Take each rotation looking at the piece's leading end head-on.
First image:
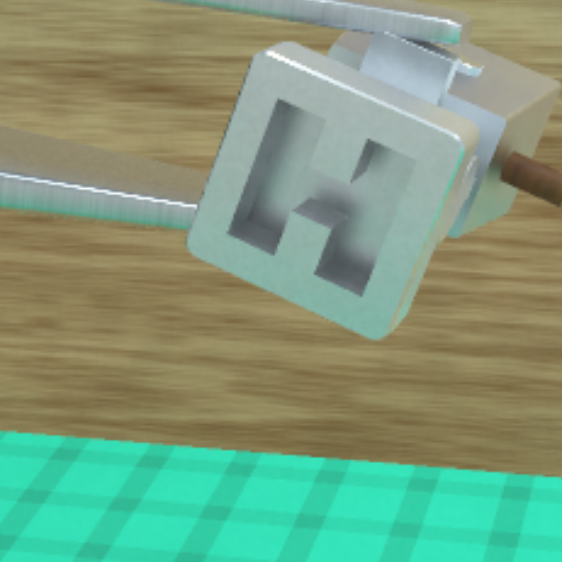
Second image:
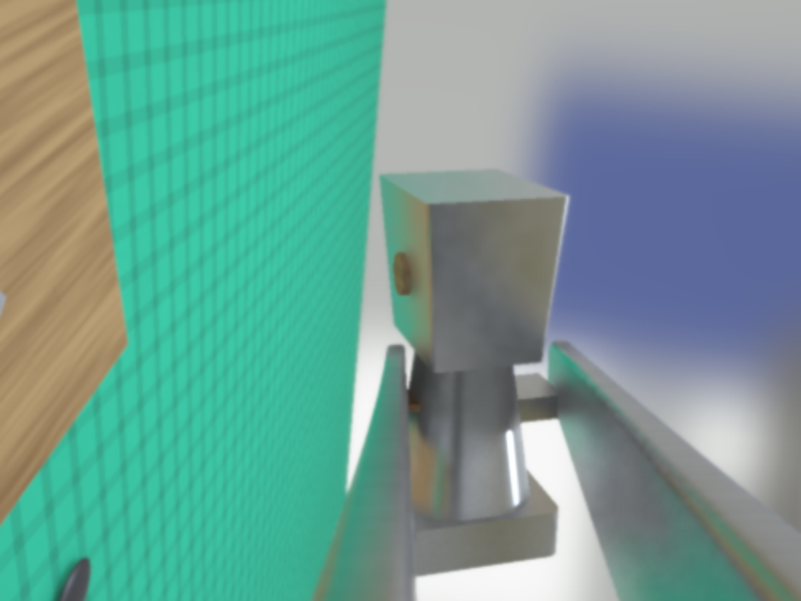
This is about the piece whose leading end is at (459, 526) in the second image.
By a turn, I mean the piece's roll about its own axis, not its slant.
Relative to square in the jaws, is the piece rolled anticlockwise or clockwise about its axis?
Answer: clockwise
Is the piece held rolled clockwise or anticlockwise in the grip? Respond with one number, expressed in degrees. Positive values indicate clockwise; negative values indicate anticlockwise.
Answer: 14
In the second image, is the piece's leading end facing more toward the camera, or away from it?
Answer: away
